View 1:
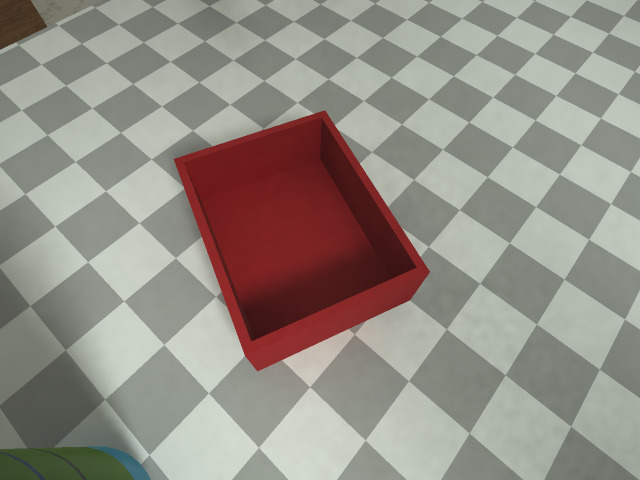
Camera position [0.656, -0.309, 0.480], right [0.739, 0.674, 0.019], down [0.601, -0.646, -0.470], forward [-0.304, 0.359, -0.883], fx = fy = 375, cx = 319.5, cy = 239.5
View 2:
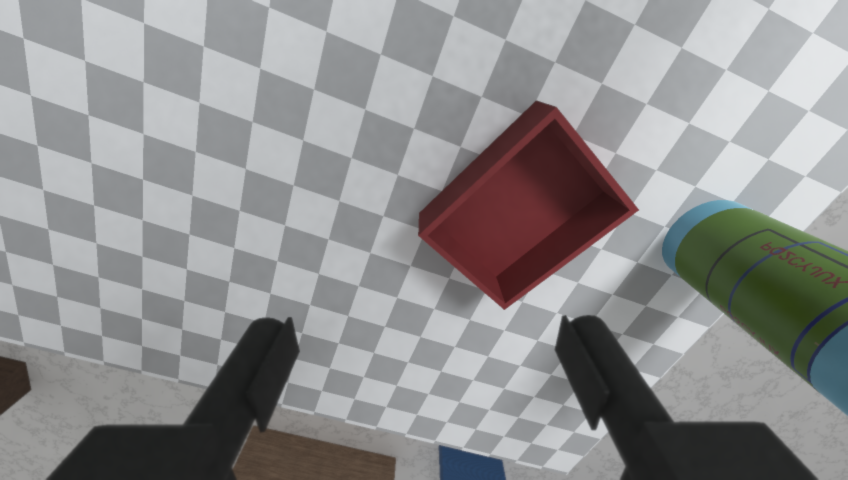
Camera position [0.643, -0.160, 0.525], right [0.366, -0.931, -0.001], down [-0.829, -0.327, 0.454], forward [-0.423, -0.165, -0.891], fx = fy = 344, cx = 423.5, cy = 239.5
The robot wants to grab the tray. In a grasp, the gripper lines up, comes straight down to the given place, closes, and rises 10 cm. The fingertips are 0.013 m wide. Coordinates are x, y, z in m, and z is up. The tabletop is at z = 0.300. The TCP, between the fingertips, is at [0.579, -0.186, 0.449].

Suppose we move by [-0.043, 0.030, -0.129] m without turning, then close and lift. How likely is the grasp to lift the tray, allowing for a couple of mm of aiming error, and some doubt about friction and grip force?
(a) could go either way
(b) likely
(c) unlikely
c

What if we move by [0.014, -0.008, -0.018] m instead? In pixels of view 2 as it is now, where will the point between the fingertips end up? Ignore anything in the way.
[466, 271]

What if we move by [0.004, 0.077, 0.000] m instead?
[138, 234]

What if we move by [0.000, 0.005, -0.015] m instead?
[411, 296]

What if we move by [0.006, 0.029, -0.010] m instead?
[340, 265]

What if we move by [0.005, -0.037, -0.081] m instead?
[497, 237]

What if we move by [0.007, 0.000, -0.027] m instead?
[433, 264]

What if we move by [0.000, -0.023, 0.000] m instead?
[499, 355]

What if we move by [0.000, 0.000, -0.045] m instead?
[426, 256]
